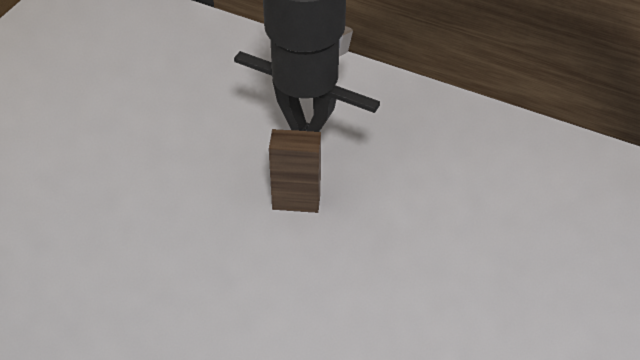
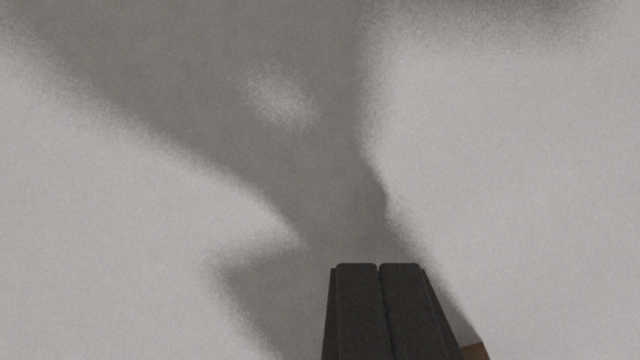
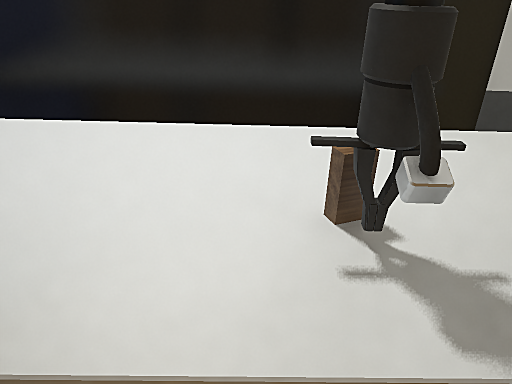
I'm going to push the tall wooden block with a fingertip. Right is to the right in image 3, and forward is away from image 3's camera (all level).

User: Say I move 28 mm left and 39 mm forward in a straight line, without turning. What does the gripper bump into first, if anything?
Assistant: The tall wooden block
